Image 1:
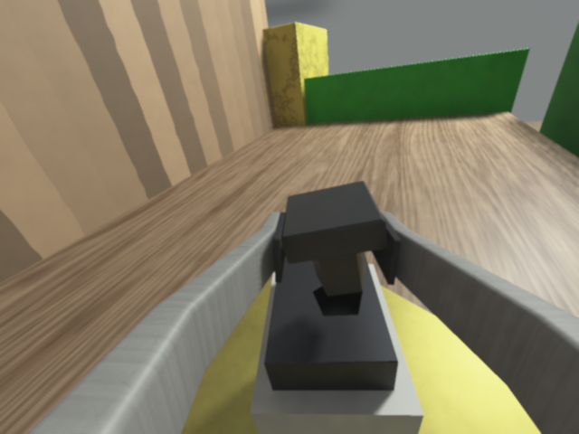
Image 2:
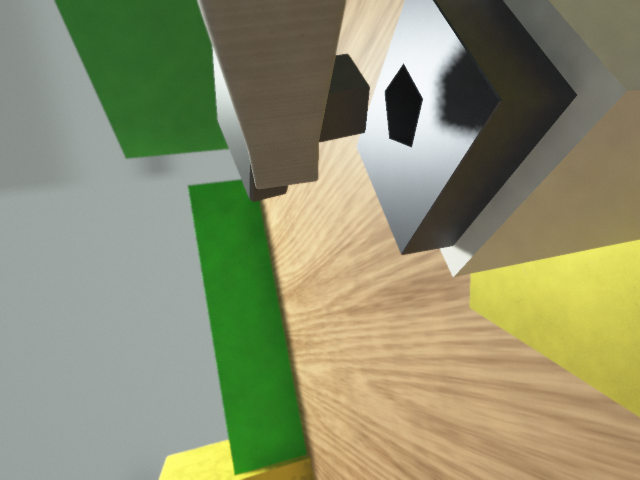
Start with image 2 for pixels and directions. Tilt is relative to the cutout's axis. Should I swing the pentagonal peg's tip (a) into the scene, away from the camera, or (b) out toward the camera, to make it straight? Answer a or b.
b

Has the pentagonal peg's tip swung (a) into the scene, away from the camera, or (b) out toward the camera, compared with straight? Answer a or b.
a

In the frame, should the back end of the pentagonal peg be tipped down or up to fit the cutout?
up

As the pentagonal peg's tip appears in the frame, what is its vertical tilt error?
Tip tilted up

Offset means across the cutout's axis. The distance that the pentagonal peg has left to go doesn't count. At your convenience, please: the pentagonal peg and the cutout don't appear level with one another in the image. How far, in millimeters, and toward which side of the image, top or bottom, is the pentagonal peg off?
Toward the top, 5.3 mm

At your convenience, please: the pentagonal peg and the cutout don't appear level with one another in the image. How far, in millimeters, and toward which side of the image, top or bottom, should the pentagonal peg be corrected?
Toward the bottom, 5.3 mm

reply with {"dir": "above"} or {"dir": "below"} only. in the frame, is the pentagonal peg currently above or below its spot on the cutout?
{"dir": "above"}

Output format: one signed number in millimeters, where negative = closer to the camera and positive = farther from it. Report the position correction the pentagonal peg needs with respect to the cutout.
2.1

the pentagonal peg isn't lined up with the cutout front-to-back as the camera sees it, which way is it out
forward, toward the camera

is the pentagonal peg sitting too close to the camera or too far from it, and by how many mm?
too close to the camera, 2.1 mm
